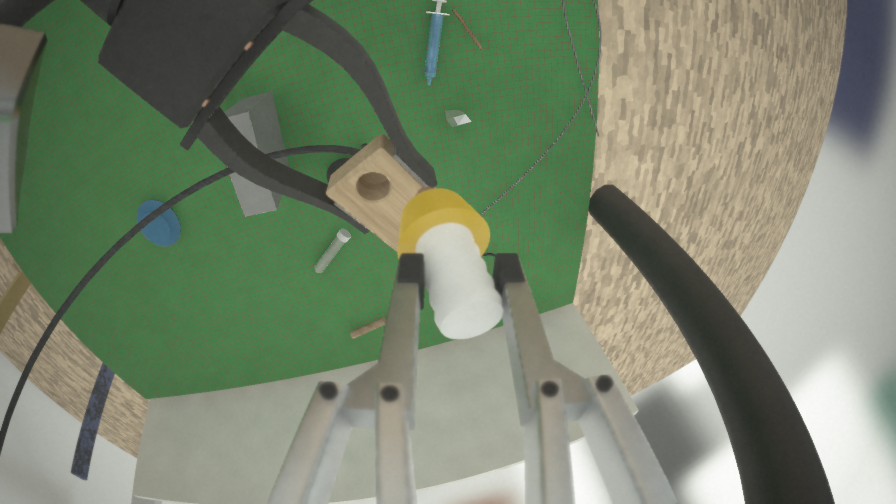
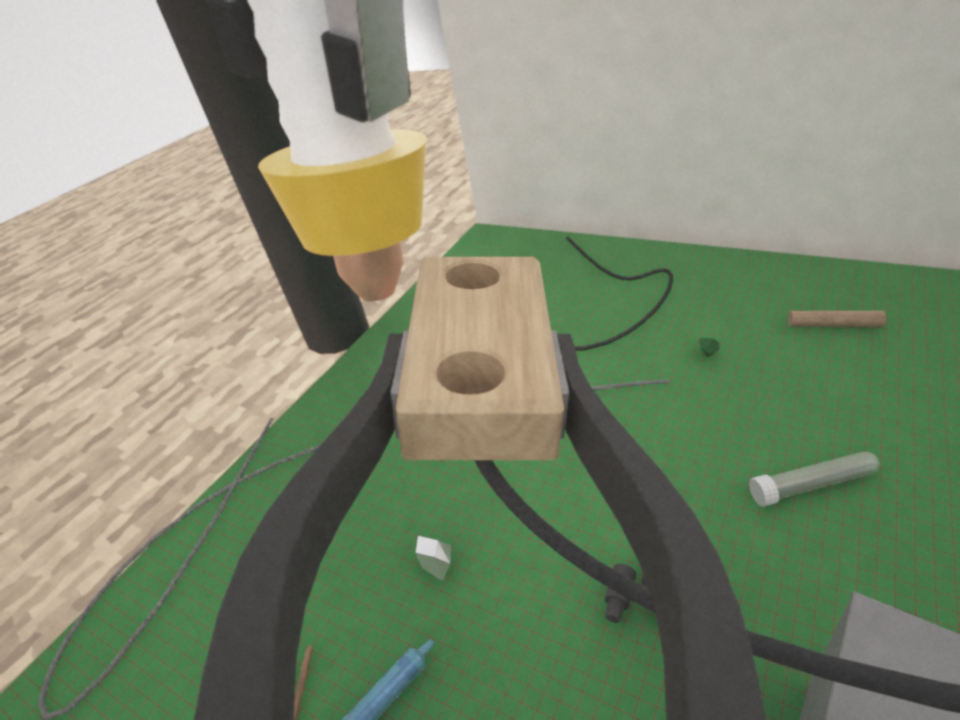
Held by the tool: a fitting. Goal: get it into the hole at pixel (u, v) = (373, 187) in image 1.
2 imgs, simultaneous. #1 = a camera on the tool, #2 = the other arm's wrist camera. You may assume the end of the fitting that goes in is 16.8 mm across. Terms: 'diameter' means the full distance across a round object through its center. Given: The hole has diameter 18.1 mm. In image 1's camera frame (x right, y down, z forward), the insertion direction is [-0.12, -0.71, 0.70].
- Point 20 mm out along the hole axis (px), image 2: (469, 304)
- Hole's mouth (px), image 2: (470, 369)
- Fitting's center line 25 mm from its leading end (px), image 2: (355, 199)
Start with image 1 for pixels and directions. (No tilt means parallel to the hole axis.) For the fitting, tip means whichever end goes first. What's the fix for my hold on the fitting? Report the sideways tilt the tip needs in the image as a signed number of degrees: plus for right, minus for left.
8°
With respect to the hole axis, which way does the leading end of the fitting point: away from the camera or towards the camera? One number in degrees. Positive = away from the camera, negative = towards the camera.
1
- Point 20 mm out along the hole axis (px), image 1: (371, 211)
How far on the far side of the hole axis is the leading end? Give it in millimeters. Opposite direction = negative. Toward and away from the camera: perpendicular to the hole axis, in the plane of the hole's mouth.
-6.6
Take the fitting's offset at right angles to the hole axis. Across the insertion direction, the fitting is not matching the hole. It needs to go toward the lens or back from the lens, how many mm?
Back from the lens, 6.6 mm.
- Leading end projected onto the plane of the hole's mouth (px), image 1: (423, 176)
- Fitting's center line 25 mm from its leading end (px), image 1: (438, 227)
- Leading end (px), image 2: (377, 293)
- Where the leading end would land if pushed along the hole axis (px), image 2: (383, 342)
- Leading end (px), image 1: (425, 194)
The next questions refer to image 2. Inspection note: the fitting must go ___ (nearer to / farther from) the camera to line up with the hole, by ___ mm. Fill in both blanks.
Nearer to, 14.5 mm
